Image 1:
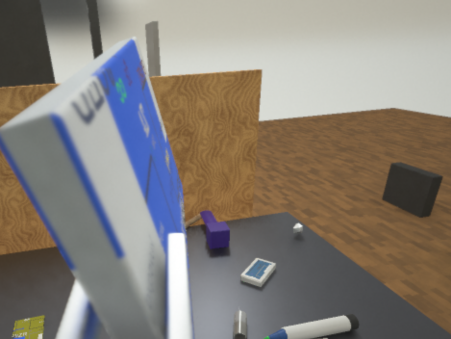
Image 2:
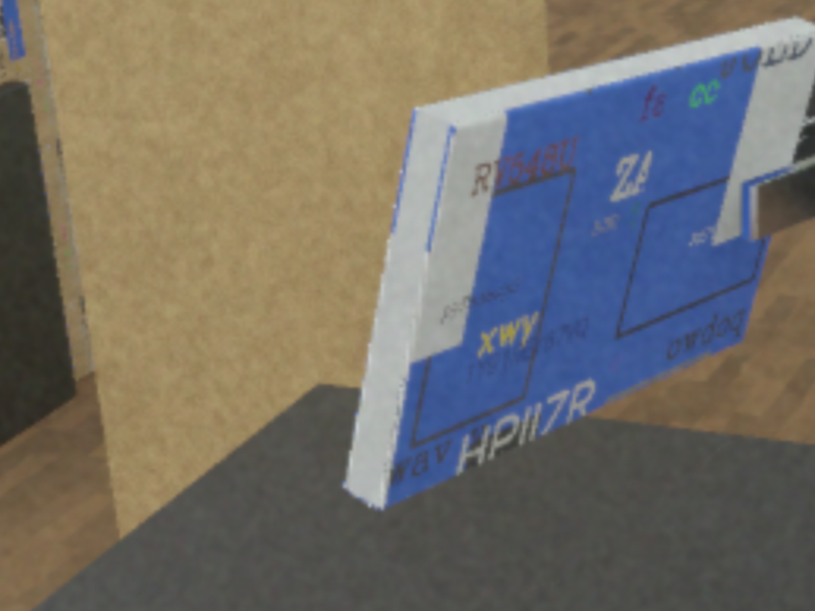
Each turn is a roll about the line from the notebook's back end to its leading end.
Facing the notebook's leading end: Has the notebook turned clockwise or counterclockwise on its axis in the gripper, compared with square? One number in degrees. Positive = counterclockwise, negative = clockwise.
-17

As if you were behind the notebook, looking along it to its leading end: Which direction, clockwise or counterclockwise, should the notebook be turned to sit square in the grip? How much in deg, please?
17° clockwise

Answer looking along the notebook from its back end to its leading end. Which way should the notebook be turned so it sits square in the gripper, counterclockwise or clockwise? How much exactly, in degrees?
17° clockwise

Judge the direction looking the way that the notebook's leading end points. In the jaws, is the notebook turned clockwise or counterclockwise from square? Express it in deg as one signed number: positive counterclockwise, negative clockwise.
17
